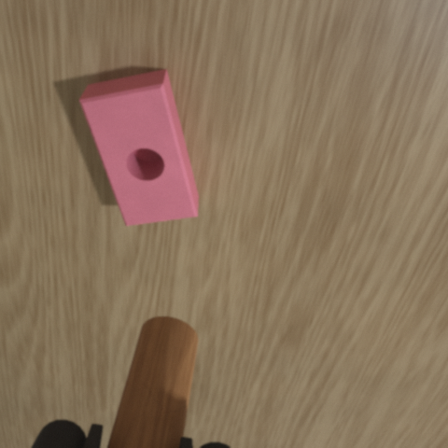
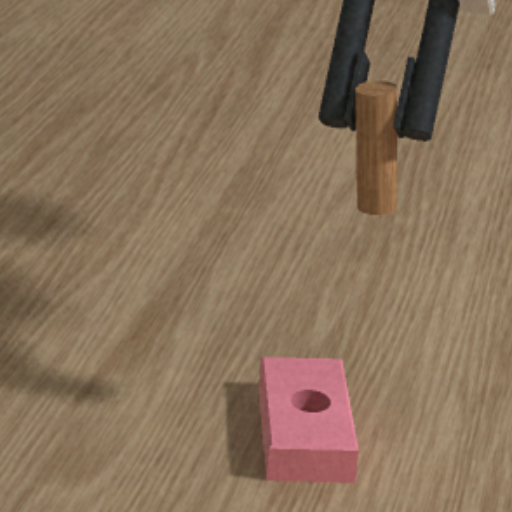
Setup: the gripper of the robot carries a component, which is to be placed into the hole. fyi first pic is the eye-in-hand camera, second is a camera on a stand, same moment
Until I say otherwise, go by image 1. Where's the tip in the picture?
[169, 336]
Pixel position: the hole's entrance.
[145, 164]
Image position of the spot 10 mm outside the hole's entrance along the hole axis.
[142, 178]
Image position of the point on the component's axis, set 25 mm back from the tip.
[146, 440]
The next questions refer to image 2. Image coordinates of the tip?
[376, 206]
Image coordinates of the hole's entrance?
[310, 401]
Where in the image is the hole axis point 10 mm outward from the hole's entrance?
[312, 379]
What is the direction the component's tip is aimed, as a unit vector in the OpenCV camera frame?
[0.09, 0.87, 0.48]
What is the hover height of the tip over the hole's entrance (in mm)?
84 mm
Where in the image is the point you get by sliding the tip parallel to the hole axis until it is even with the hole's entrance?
[355, 401]
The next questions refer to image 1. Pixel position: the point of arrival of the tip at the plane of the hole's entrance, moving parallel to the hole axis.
[186, 156]
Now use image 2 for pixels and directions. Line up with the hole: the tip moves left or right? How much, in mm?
Left, 17 mm
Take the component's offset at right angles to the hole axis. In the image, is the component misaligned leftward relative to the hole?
No
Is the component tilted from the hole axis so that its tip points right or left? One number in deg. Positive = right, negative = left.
6
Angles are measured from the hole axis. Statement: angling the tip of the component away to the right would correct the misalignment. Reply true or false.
false
